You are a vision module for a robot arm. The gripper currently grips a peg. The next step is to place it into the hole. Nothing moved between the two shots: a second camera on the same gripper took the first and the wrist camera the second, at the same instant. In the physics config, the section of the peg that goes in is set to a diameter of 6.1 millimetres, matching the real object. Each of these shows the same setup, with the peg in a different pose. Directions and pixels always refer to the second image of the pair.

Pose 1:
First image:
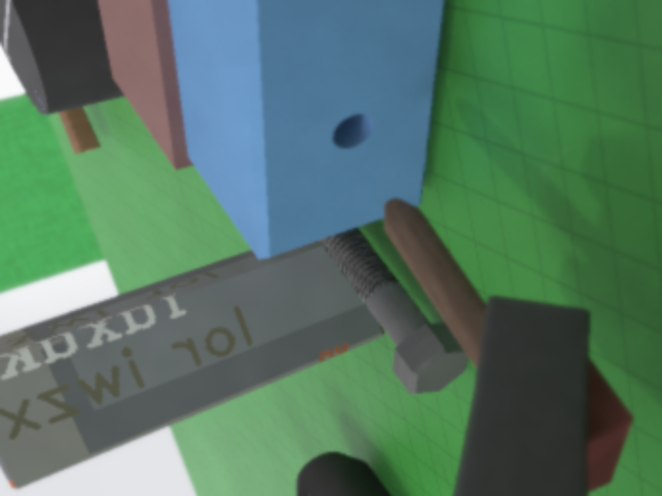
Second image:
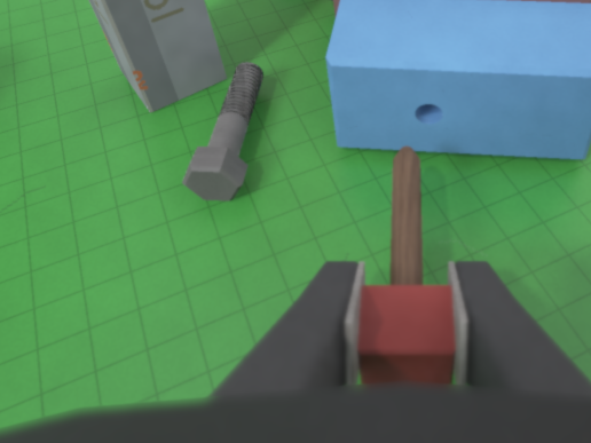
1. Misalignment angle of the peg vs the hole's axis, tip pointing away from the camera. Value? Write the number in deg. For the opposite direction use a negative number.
5
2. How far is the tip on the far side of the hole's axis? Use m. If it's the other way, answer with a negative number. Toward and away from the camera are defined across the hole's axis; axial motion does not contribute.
0.0003
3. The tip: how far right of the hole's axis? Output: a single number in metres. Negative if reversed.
-0.0045
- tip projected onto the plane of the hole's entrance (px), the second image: (410, 113)
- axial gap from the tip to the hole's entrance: 0.0119 m

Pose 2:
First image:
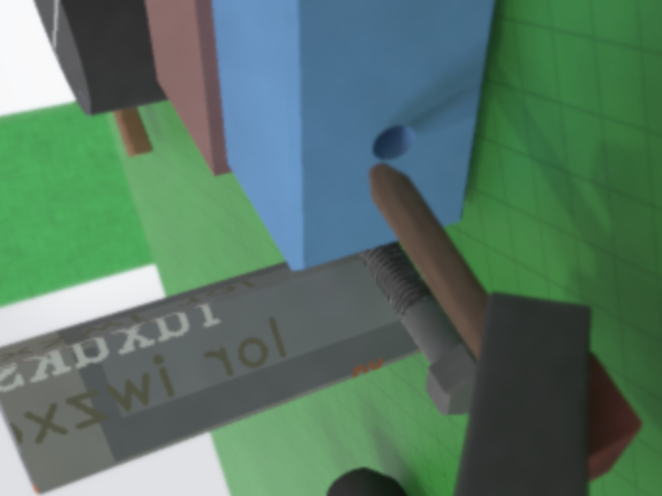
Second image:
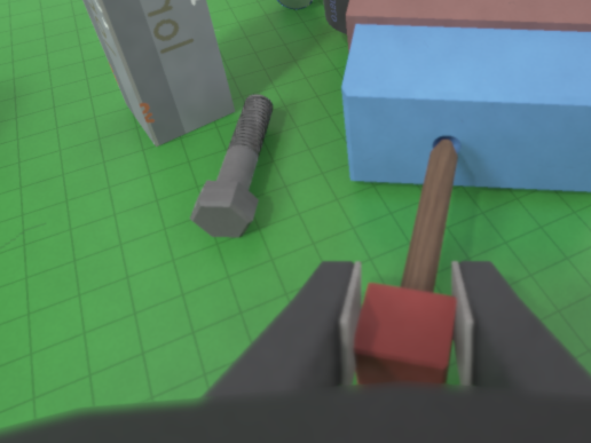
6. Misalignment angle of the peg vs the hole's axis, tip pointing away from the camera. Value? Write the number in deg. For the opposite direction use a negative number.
-3
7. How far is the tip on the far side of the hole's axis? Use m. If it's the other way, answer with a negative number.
-0.0043
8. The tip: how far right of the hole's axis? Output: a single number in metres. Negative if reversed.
-0.0001
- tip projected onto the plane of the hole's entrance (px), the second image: (446, 132)
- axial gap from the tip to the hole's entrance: 0.0038 m

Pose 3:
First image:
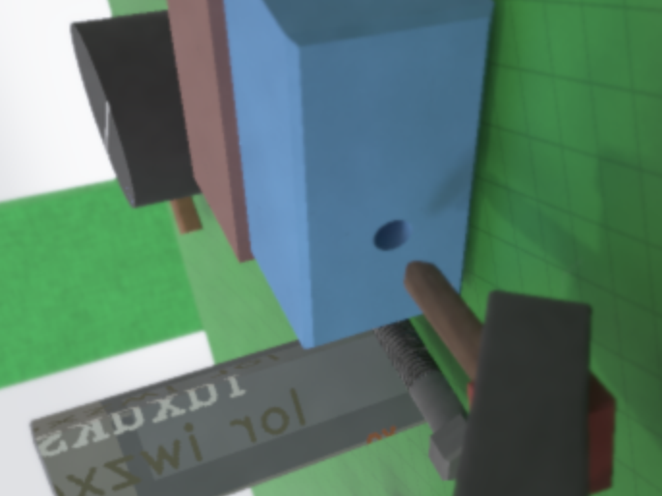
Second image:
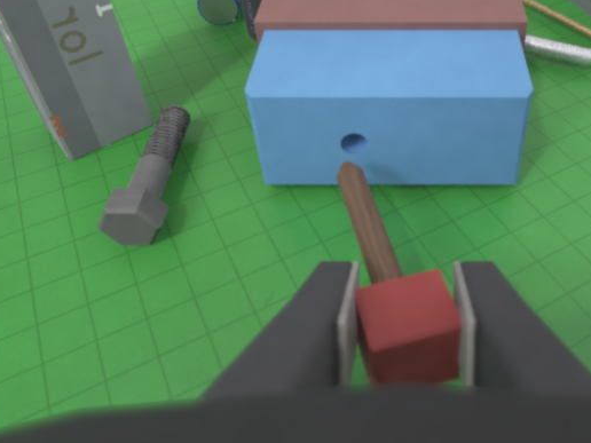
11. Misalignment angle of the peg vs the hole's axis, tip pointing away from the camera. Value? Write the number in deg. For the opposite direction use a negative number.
7
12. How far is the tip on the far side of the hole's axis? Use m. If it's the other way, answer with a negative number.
0.0009
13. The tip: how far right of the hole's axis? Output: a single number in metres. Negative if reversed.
-0.0013
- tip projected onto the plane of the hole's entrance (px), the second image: (348, 146)
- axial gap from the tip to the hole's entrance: 0.0066 m

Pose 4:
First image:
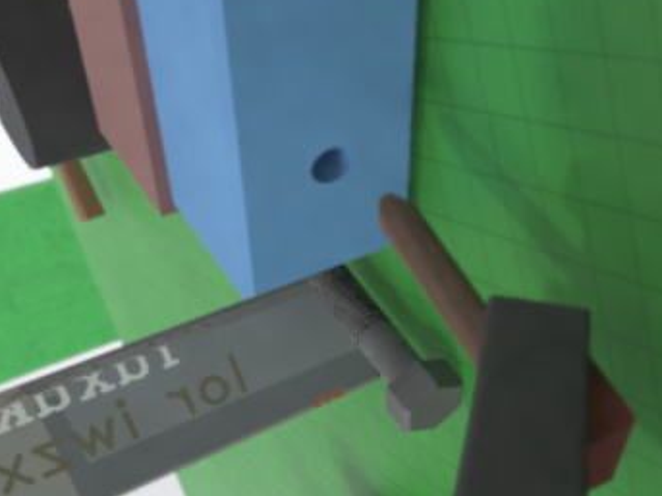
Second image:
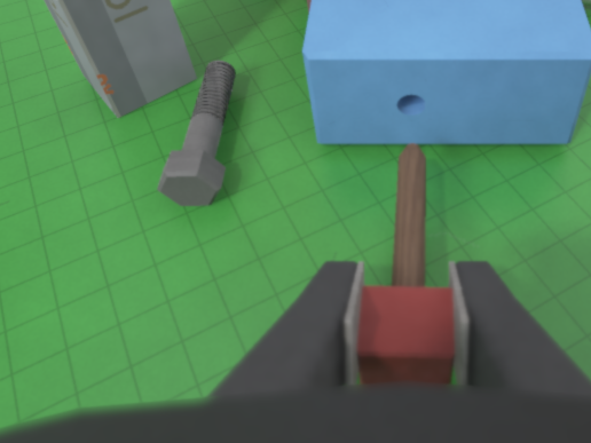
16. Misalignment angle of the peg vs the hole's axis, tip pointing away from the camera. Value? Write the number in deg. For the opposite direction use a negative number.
4
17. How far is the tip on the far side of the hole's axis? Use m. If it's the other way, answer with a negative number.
0.0032
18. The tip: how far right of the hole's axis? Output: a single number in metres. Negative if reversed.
0.0002
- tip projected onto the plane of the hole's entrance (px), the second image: (412, 114)
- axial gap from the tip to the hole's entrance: 0.0103 m
